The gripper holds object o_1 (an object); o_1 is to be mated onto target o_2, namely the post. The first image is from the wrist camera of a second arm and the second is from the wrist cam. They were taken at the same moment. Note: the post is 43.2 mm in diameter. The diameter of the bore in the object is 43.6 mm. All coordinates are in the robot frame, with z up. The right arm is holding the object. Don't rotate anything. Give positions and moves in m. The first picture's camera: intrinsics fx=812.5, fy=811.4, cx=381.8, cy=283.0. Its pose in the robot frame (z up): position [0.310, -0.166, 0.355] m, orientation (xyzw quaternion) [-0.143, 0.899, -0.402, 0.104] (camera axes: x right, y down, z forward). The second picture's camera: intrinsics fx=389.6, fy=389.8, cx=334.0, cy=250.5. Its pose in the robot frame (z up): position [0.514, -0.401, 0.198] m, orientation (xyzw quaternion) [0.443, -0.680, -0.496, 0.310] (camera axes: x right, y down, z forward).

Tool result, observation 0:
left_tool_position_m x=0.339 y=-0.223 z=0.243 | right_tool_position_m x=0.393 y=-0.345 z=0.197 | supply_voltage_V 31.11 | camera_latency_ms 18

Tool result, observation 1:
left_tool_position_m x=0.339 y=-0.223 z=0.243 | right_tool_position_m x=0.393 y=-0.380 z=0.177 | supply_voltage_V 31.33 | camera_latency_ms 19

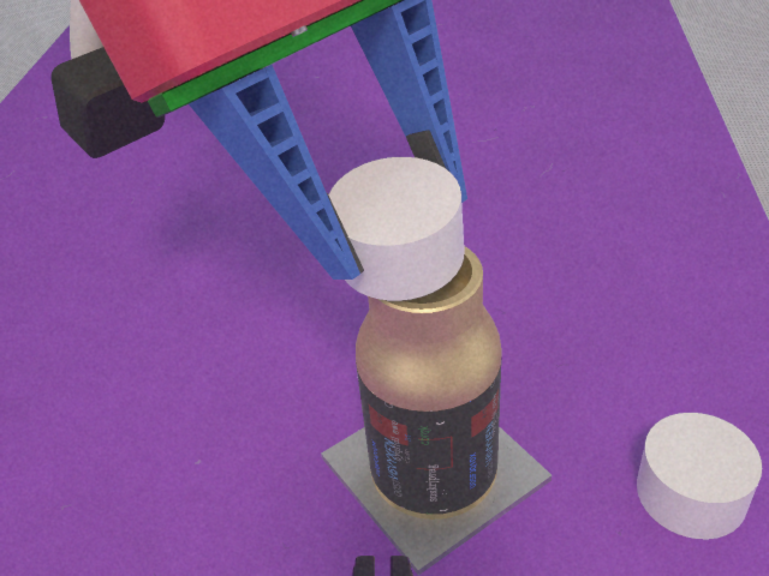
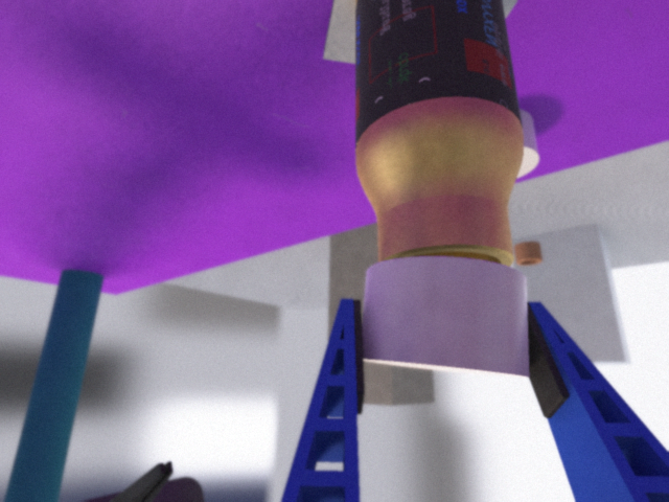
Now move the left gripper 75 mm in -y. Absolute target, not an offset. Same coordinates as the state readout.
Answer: x=0.339 y=-0.298 z=0.243

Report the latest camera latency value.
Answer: 19 ms
